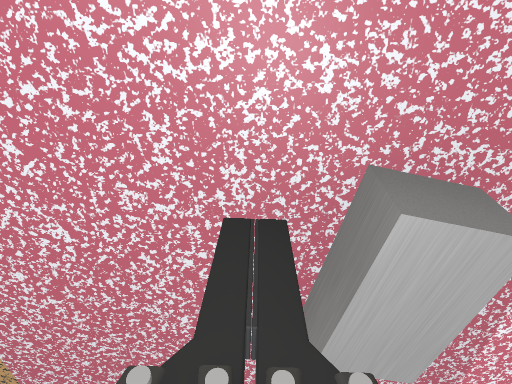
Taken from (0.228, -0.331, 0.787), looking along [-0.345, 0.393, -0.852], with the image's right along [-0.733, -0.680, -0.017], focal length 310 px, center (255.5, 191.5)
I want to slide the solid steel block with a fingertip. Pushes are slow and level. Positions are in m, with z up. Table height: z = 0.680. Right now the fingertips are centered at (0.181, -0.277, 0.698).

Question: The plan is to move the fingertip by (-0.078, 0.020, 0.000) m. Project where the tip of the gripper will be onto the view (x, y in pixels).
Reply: (345, 345)

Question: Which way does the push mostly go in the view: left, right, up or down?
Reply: down

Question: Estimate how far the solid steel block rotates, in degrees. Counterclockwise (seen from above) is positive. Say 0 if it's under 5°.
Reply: 30

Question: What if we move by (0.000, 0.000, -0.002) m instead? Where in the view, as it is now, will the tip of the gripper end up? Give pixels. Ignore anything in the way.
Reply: (254, 229)
